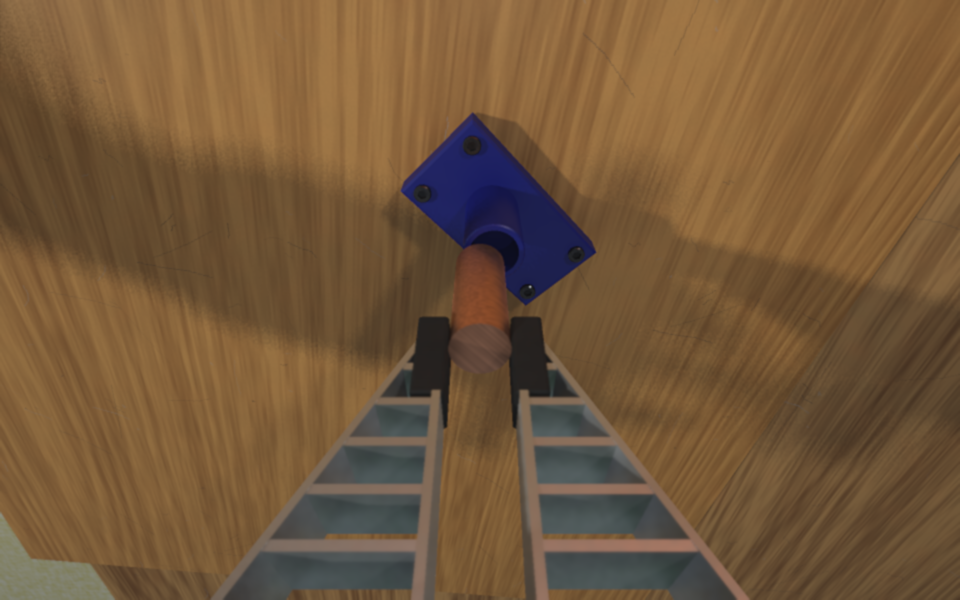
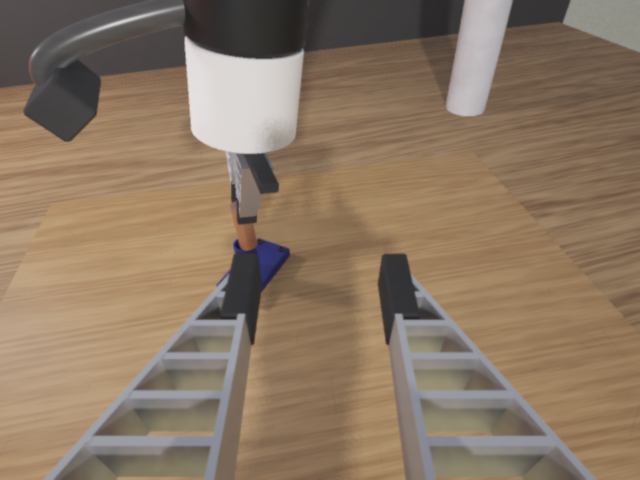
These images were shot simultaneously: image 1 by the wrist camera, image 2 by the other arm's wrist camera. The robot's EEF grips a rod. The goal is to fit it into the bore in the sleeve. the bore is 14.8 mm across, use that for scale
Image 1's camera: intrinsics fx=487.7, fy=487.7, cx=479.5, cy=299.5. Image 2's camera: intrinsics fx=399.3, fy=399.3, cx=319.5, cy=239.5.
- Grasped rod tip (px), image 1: (480, 265)
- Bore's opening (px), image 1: (494, 253)
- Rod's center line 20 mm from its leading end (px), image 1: (480, 302)
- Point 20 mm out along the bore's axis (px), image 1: (495, 289)
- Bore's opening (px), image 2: (243, 243)
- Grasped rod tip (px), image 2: (248, 244)
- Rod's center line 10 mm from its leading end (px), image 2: (246, 235)
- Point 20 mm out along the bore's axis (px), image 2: (240, 224)
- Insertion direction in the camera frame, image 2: [0.02, 0.73, 0.68]
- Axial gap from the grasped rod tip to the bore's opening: 2 mm
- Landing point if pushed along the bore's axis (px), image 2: (248, 245)
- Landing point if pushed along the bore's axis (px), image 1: (480, 263)
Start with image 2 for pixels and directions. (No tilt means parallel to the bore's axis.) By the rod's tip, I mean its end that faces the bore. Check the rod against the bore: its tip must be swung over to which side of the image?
Left
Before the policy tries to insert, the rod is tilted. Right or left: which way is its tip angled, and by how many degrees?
Right, 2 degrees
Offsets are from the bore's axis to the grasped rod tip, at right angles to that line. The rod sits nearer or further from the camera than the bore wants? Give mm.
Nearer, 4 mm.
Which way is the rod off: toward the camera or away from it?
Toward the camera, 4 mm.
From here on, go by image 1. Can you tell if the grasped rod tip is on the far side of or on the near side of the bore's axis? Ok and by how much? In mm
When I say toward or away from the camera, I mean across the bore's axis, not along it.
Far side, 3 mm
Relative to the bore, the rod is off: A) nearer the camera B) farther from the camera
B
